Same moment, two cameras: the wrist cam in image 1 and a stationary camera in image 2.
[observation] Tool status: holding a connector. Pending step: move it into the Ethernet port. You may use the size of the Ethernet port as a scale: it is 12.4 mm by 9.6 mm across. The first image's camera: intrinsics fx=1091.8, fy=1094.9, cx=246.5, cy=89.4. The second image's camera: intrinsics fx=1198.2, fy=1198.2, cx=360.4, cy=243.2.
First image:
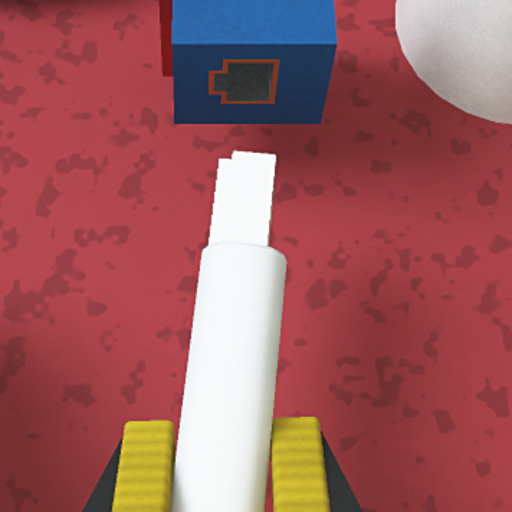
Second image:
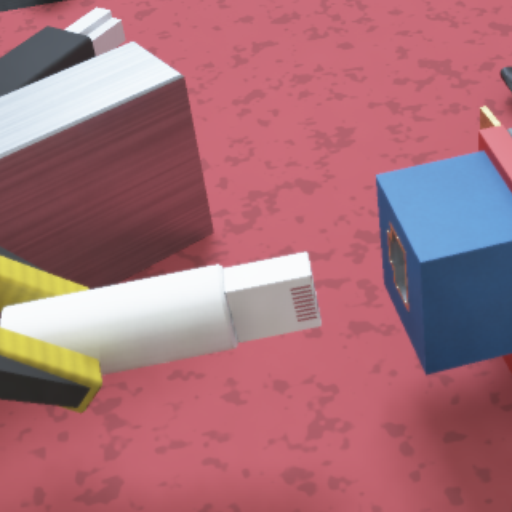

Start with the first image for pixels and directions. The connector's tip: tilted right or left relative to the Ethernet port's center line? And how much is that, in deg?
Right, 8°
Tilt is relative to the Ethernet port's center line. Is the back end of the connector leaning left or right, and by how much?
Left, 8°
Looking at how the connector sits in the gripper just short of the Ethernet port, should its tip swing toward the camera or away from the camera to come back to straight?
Its tip should swing 3° away from the camera.
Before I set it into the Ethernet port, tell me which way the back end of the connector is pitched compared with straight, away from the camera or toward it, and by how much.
Away from the camera by 3°
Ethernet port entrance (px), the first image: (249, 82)
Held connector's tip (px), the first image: (254, 167)
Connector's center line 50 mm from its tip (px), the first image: (218, 500)
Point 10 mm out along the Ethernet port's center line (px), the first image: (251, 135)
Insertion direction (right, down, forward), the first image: [-0.03, -0.86, 0.51]
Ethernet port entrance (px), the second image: (399, 267)
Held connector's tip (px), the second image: (314, 289)
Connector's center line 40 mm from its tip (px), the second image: (88, 334)
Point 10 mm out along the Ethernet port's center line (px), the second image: (345, 280)
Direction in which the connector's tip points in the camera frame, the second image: [0.98, -0.20, 0.03]
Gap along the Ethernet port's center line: 15.6 mm
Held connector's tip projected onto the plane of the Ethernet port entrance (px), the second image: (400, 268)
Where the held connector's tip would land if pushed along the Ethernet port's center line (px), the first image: (251, 82)
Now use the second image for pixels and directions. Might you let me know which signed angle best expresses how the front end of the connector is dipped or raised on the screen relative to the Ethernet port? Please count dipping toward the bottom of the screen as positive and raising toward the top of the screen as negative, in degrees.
+2°
